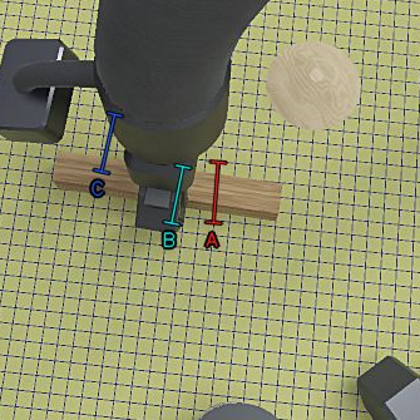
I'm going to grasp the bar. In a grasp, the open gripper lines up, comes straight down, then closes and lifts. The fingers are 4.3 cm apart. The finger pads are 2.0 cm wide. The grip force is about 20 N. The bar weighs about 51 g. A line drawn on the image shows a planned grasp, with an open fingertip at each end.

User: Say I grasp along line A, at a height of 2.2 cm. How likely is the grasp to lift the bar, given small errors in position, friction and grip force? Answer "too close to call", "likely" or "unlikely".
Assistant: likely
